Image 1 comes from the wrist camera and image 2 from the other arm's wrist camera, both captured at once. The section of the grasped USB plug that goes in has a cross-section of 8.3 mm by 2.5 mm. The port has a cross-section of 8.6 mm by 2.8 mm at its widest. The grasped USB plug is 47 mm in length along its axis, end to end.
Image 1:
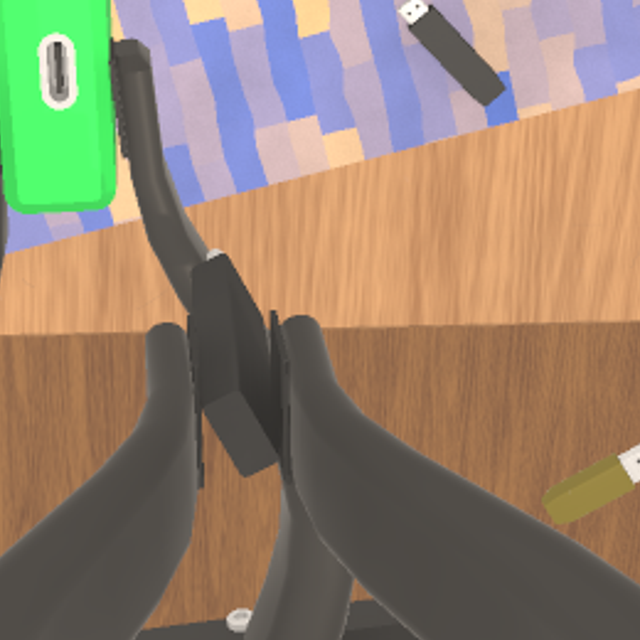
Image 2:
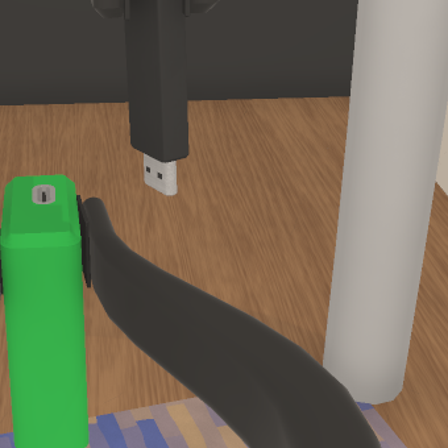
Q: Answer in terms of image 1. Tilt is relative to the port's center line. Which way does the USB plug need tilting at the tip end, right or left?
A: Left
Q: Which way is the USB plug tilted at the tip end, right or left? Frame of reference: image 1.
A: Right
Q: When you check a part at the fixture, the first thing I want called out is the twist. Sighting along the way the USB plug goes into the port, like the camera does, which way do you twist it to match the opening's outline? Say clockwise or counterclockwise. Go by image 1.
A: clockwise
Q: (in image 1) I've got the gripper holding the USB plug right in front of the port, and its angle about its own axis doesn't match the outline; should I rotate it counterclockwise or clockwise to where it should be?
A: Rotate it 26° clockwise.
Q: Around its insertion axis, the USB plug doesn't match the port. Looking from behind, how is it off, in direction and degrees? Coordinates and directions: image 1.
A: Counter-clockwise by 26°
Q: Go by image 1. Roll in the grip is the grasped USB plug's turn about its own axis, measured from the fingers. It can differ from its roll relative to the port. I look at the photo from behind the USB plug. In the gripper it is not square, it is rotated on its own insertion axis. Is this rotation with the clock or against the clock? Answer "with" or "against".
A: against
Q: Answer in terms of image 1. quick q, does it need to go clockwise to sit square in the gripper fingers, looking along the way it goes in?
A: yes
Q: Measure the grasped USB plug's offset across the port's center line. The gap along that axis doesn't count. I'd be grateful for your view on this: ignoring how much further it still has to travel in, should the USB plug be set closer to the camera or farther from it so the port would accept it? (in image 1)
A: closer
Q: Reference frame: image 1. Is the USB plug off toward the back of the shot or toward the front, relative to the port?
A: Toward the back
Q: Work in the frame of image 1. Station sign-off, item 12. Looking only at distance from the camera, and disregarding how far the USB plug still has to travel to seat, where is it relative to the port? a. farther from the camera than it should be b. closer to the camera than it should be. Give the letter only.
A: a
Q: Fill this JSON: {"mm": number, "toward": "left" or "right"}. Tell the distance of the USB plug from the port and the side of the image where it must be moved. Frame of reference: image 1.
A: {"mm": 21.4, "toward": "left"}
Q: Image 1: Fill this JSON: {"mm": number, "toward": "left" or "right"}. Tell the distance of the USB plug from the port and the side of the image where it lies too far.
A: {"mm": 21.4, "toward": "right"}
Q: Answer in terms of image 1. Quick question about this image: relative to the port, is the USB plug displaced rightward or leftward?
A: It's displaced rightward.
